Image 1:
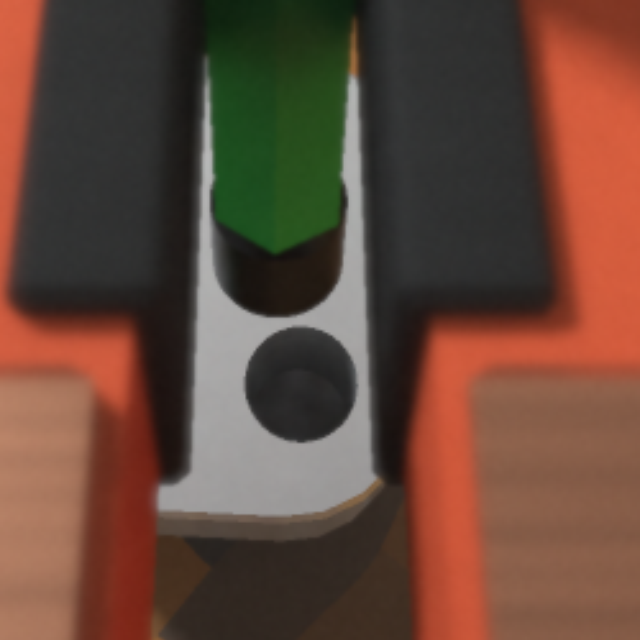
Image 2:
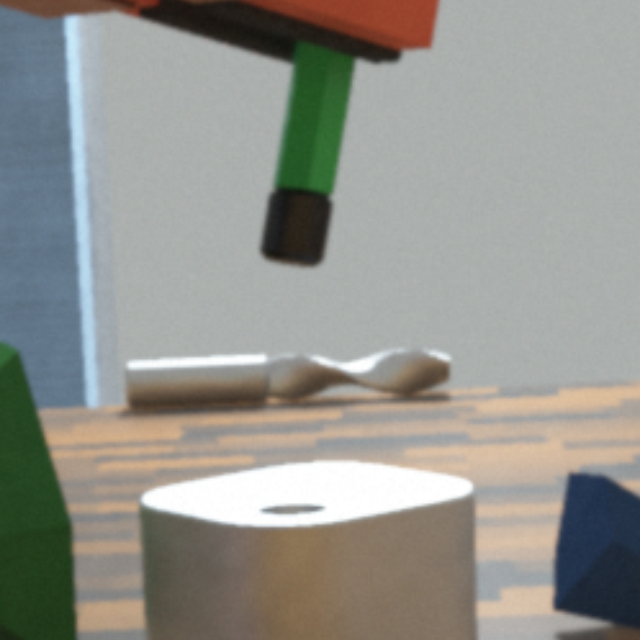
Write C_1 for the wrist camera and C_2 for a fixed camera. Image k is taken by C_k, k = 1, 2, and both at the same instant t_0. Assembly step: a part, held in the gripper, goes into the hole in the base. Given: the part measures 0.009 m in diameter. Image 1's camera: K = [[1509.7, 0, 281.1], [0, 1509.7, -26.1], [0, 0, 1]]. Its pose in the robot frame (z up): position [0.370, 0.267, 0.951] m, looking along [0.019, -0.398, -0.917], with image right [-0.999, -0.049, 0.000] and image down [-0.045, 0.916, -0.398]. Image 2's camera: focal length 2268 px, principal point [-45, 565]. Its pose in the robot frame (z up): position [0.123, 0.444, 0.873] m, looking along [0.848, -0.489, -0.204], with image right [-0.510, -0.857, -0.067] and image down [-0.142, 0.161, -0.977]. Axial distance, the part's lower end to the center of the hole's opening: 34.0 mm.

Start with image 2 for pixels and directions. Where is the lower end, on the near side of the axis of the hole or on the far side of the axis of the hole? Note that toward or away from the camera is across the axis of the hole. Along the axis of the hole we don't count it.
Far side
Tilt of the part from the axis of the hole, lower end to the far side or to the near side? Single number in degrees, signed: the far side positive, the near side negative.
-10
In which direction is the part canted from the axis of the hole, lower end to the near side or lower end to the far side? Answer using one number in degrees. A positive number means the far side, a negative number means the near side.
-10
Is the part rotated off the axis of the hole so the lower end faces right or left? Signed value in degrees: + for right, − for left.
-12
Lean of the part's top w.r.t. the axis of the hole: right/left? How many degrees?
12° right
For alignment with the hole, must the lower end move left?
Yes
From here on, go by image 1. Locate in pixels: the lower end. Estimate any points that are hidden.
[277, 264]
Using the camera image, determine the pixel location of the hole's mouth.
[301, 383]
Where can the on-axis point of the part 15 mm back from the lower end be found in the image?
[279, 148]
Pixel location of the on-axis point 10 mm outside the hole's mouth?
[302, 365]
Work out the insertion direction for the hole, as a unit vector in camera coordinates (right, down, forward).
[0.00, 0.40, 0.92]
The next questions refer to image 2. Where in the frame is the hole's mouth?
[292, 509]
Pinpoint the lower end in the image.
[290, 263]
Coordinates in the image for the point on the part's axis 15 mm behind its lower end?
[308, 155]
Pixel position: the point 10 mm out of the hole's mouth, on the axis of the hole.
[289, 438]
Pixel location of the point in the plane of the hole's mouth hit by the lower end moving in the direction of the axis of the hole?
[299, 504]
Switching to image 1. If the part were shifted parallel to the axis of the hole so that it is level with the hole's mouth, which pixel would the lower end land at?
[278, 348]
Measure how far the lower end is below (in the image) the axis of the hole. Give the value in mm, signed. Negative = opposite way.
-3.1
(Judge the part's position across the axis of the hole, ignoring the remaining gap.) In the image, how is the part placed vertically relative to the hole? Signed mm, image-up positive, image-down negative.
+3.1 mm
